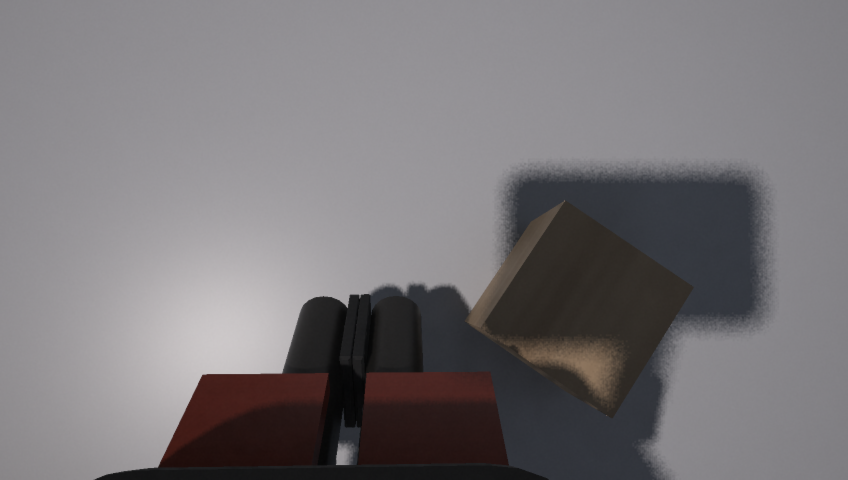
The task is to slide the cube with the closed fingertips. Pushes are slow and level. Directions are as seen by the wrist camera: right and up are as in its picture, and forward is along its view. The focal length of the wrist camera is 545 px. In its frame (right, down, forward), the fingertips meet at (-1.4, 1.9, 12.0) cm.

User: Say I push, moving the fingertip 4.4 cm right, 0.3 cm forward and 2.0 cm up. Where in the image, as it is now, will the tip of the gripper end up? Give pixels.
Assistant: (555, 237)

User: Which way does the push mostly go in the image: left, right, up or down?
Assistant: right

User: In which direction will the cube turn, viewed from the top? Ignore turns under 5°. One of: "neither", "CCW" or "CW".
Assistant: CW

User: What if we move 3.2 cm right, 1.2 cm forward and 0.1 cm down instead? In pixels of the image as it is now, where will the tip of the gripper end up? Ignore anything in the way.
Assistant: (497, 322)
